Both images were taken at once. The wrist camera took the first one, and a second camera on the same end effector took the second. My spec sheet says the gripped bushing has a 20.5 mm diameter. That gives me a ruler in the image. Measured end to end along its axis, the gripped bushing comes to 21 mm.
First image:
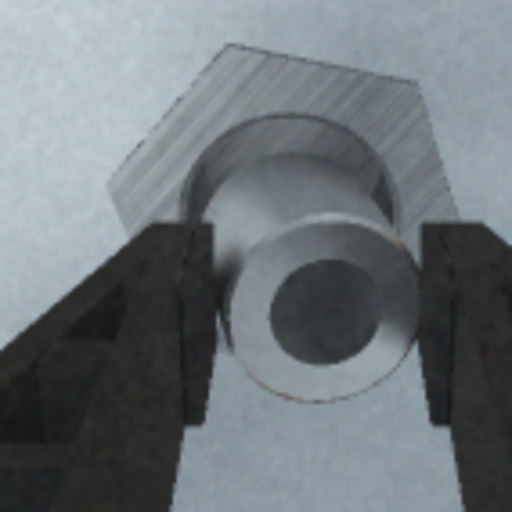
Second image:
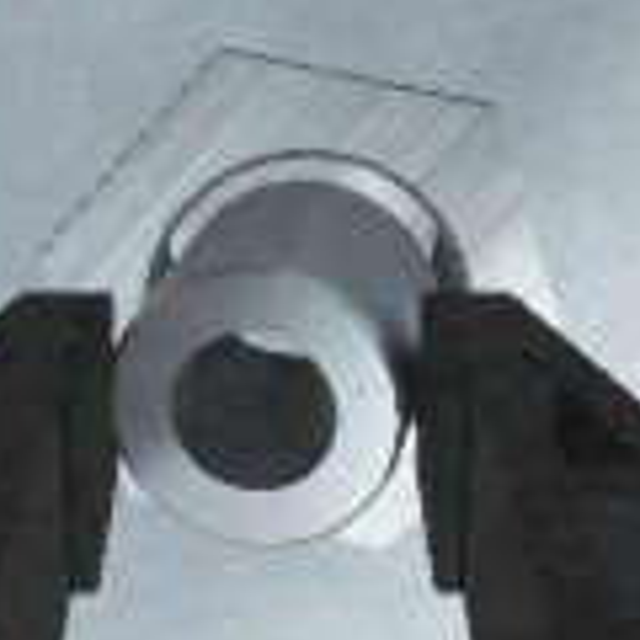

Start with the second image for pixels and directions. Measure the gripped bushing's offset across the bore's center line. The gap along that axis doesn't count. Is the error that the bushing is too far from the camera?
No
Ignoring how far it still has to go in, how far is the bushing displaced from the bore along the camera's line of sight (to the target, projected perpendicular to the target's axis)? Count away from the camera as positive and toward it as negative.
-1 mm
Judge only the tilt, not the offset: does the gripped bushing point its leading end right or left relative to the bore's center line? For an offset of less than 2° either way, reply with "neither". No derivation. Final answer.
right
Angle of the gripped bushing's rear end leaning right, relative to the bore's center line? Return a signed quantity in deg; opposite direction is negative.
-11
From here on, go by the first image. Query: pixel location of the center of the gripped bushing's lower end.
(289, 239)
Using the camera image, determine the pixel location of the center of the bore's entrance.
(289, 220)
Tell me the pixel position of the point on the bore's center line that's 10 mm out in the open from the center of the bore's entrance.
(288, 254)
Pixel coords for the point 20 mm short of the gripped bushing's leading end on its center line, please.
(324, 308)
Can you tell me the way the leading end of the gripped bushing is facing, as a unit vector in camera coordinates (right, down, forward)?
[-0.19, -0.39, 0.90]
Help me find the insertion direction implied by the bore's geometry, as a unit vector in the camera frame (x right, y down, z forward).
[0.00, -0.43, 0.90]
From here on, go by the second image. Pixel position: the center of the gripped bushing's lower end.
(307, 310)
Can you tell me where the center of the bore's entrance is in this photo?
(306, 311)
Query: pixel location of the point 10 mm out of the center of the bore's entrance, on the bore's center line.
(309, 352)
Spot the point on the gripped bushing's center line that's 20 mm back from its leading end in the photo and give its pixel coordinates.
(256, 406)
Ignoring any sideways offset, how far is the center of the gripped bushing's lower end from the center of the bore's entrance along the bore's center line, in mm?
3 mm
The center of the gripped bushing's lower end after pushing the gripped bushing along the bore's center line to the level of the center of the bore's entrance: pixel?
(306, 298)
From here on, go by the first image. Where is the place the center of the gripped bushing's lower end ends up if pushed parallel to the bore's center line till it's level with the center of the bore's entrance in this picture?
(290, 229)
